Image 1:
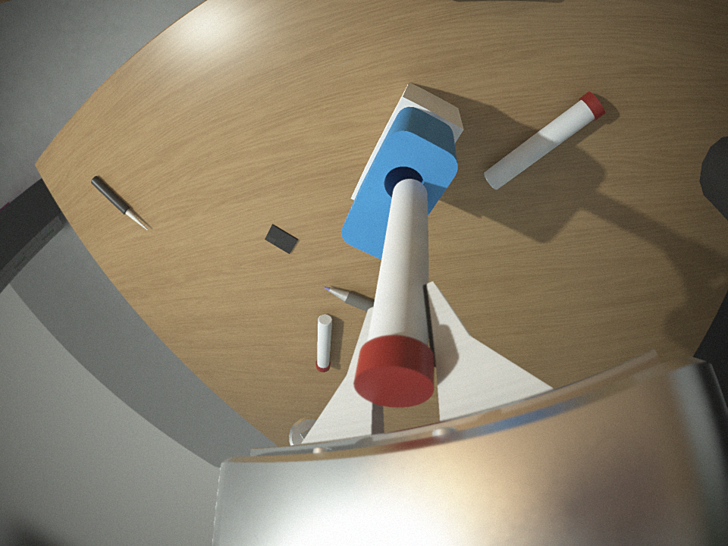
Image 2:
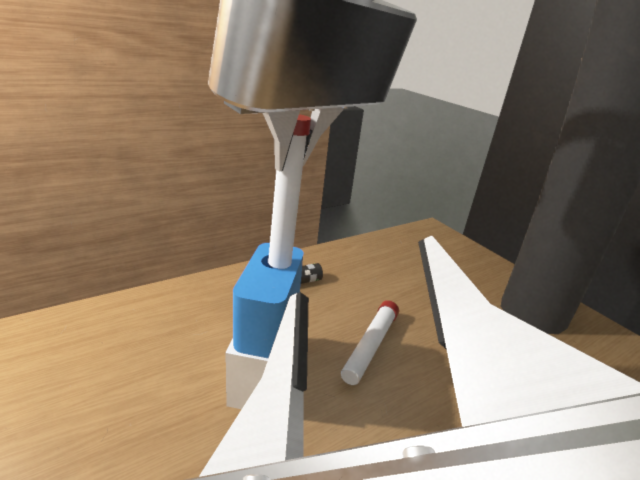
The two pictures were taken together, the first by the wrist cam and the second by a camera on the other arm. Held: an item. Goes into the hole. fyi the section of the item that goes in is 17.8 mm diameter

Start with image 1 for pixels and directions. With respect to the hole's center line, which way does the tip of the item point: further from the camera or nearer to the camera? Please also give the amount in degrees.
2° further
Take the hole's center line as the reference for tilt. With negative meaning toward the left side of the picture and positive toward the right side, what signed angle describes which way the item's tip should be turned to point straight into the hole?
+2°
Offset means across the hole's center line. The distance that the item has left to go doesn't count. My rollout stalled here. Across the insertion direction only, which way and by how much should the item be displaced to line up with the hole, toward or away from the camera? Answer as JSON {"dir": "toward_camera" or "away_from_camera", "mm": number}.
{"dir": "toward_camera", "mm": 4.3}
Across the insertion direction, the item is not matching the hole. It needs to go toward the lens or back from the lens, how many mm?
Toward the lens, 4.3 mm.
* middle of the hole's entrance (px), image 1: (404, 184)
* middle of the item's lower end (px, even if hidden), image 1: (410, 193)
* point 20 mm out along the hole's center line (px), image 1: (400, 203)
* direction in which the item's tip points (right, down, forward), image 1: [0.13, -0.63, 0.76]
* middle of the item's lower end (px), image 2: (279, 263)
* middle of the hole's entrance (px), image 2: (274, 261)
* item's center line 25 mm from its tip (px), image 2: (282, 235)
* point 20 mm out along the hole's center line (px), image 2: (275, 239)
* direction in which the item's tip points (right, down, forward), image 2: [-0.13, 0.88, 0.45]
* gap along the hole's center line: 0.6 mm
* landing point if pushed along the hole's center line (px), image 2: (279, 264)
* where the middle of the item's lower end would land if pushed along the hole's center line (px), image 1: (410, 193)
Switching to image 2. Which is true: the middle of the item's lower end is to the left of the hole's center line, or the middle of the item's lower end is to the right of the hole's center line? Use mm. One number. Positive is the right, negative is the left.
4.3
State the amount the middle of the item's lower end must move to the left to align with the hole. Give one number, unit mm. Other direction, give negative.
4.3
